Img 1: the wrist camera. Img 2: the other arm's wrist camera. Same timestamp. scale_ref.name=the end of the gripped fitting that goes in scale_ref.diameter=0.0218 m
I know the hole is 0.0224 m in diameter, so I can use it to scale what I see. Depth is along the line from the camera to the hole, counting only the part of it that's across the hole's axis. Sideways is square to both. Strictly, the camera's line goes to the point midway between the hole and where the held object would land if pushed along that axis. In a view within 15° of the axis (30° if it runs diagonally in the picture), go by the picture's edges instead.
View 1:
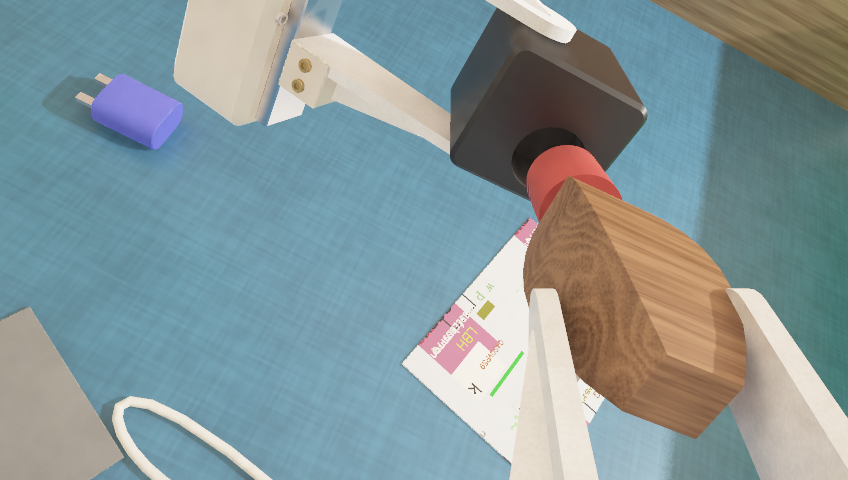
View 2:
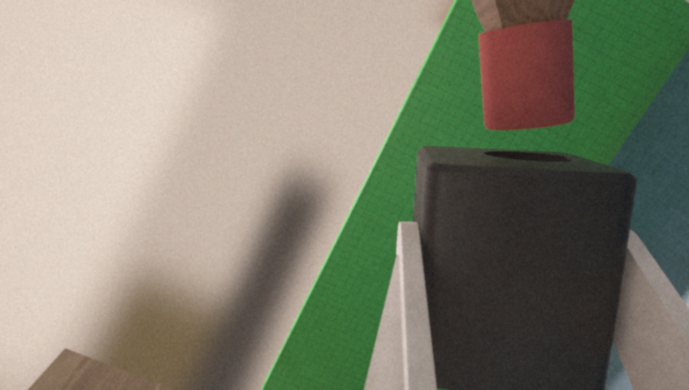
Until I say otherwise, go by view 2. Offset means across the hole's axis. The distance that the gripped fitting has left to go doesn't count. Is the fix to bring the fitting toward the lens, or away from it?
Toward the lens, 3.6 mm.
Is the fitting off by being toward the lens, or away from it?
Away from the lens, 3.6 mm.
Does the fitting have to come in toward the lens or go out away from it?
in
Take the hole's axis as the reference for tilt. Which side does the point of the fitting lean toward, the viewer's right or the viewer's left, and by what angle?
The viewer's right, 8.4°
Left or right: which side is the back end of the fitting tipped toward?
Left
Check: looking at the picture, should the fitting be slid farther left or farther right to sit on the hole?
Farther right
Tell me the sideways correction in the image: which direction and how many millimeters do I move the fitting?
Right, 0.9 mm
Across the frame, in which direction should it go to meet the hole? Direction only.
right
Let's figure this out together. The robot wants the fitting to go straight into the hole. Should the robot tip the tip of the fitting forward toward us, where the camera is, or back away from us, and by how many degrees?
Forward toward us, 4.4 degrees.
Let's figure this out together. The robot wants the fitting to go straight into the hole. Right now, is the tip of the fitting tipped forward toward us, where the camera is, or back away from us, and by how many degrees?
Back away from us, 4.4 degrees.
